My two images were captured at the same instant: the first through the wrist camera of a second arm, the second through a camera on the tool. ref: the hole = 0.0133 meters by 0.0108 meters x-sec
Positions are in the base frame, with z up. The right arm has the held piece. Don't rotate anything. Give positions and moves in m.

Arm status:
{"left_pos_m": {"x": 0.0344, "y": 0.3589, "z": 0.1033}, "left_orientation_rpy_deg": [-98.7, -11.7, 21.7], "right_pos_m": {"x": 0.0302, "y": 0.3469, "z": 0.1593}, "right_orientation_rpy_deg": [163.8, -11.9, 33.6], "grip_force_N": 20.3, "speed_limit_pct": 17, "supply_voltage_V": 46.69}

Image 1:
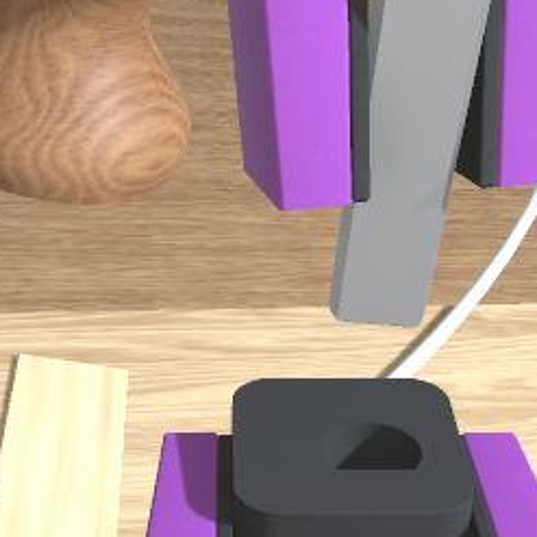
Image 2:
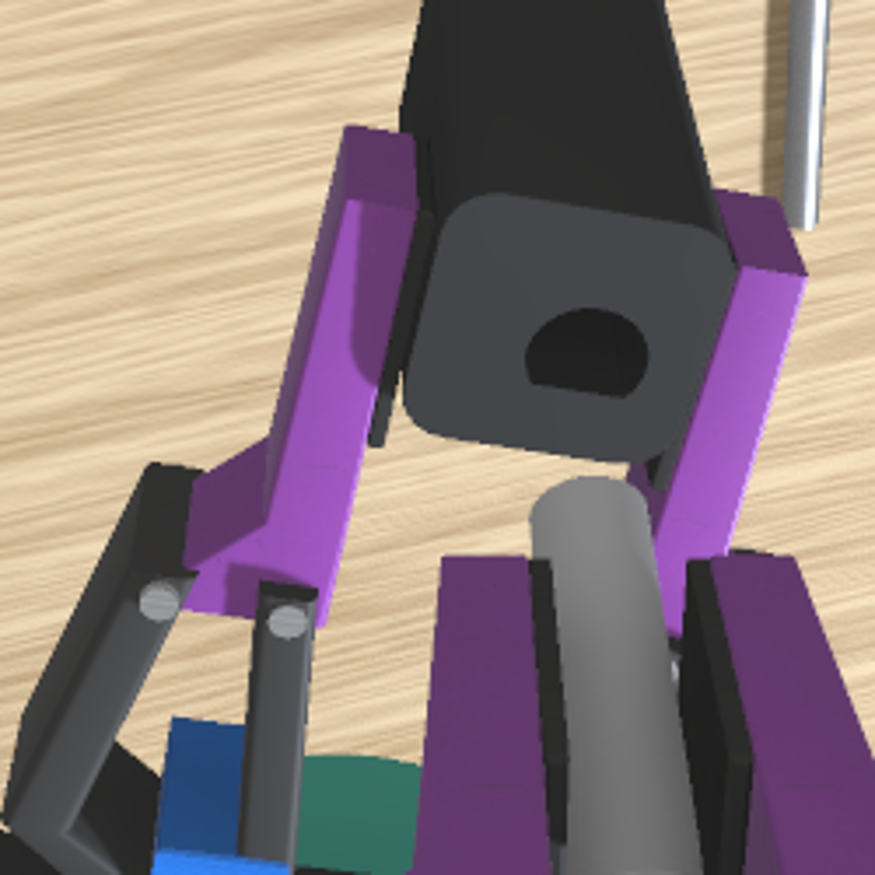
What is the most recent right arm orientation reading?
[163.8, -11.9, 33.6]
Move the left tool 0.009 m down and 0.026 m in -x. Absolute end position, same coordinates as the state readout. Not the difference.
{"x": 0.0084, "y": 0.3589, "z": 0.0943}
